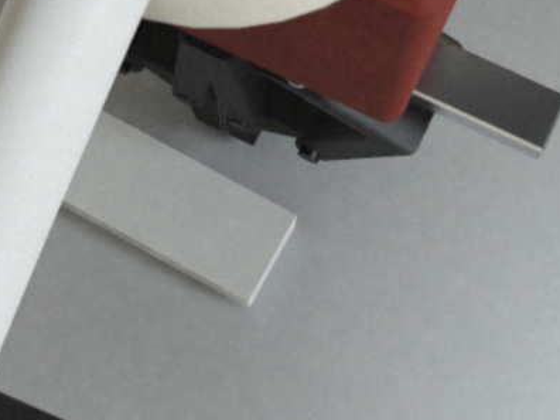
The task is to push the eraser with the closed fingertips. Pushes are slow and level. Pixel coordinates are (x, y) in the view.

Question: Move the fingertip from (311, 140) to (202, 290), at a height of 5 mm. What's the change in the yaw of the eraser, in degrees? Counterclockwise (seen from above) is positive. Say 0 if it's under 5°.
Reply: -56

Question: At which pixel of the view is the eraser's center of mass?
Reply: (165, 204)

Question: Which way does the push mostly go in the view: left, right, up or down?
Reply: down
